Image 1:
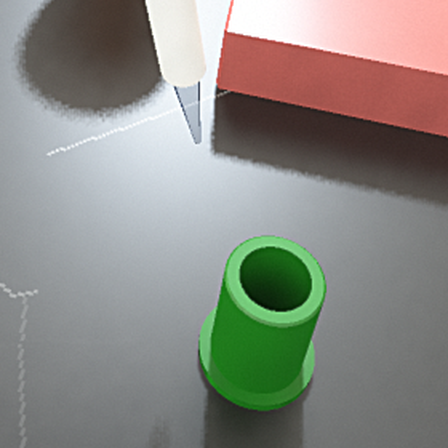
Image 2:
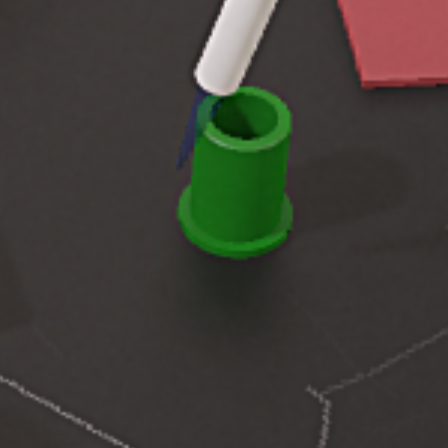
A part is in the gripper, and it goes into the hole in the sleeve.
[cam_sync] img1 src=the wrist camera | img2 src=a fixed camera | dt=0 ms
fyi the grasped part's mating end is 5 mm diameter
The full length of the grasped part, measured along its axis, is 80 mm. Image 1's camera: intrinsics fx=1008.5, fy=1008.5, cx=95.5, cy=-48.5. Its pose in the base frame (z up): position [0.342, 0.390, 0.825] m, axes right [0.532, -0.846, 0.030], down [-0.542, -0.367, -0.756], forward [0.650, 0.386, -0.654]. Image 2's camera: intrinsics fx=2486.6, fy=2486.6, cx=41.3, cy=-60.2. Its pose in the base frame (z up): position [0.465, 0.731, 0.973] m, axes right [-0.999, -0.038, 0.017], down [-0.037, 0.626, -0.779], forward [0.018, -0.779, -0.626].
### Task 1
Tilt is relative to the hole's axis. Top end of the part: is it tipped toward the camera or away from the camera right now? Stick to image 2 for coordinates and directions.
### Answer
toward
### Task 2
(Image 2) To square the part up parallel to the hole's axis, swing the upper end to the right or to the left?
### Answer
Left
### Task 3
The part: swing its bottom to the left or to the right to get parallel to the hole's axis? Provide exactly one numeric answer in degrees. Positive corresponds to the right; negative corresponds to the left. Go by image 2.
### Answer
13
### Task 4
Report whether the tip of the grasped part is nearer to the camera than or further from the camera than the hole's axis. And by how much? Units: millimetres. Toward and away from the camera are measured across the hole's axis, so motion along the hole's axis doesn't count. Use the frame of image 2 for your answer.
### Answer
22.4 mm nearer
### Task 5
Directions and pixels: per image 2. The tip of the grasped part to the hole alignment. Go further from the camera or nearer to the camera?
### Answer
Further
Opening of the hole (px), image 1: [275, 278]
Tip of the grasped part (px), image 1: [197, 141]
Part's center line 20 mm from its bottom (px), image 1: [185, 78]
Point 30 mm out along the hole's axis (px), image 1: [305, 165]
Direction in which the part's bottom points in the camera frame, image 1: [0.17, 0.65, 0.74]
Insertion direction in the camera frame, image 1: [-0.03, 0.76, 0.65]
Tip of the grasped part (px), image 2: [178, 167]
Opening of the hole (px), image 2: [244, 116]
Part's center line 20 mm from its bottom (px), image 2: [212, 89]
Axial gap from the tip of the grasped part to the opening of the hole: 7.8 mm
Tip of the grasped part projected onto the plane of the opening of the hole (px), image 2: [176, 201]
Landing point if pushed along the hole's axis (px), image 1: [193, 169]
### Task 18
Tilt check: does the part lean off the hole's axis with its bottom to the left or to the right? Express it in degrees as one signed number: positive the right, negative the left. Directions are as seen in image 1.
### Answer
9
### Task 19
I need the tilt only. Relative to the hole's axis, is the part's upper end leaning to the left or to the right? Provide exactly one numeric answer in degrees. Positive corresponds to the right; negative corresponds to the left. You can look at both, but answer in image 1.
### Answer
-9
